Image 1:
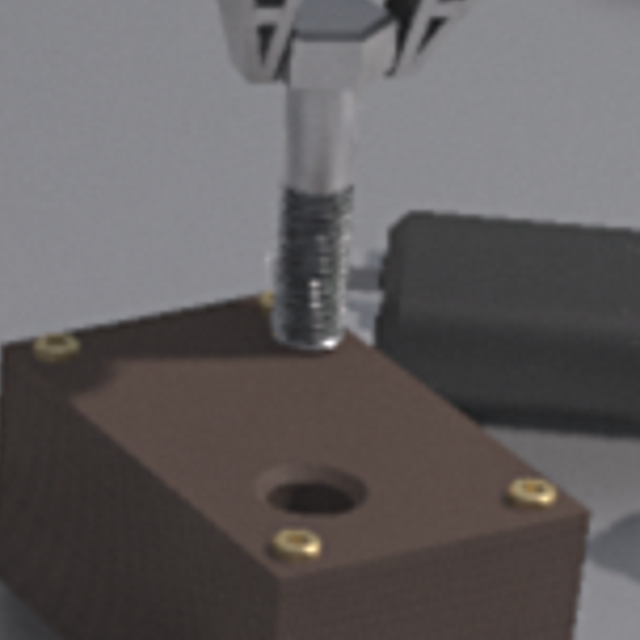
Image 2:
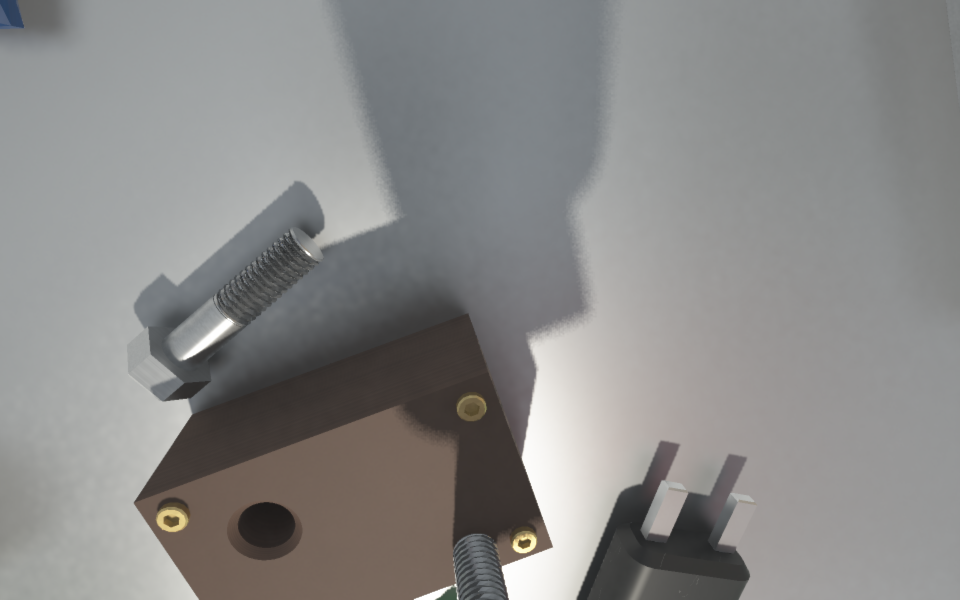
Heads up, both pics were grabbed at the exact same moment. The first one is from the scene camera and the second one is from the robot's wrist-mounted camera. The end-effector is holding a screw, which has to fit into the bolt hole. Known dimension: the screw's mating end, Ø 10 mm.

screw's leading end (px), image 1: (307, 334)
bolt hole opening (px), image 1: (311, 489)
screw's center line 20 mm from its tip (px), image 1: (315, 198)
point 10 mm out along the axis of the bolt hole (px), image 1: (318, 419)
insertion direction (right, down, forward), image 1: [-0.02, 0.83, 0.56]
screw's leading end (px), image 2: (475, 551)
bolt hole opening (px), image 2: (265, 530)
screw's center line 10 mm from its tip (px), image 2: (480, 585)
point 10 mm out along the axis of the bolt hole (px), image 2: (253, 567)
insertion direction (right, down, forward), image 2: [-0.13, -0.31, 0.94]
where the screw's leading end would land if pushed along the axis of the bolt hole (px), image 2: (474, 547)
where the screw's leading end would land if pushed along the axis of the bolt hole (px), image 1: (306, 342)

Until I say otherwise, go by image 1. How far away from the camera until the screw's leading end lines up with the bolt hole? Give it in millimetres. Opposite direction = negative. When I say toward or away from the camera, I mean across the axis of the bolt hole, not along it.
-44

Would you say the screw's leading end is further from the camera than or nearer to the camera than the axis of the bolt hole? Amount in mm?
44 mm further

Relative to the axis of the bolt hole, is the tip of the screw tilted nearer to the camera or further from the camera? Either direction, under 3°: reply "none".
none

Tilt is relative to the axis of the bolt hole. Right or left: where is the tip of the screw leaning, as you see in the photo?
right

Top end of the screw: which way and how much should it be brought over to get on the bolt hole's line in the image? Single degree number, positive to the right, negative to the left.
1.8°

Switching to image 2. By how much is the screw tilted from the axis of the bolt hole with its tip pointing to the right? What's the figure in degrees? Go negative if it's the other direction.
0.9

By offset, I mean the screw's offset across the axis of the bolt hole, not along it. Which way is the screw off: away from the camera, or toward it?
away

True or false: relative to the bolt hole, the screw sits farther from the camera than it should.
True
